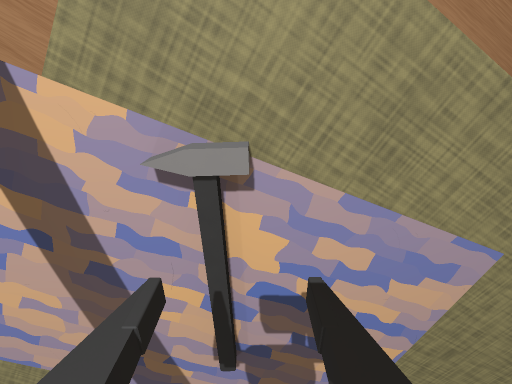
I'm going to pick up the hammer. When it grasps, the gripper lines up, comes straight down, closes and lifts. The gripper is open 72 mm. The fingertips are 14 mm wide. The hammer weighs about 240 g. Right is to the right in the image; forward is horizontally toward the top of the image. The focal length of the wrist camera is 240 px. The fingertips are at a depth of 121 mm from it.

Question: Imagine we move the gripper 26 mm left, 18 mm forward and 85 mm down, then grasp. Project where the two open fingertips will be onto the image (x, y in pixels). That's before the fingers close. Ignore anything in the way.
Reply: [165, 190] and [255, 190]

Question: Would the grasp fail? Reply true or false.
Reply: false
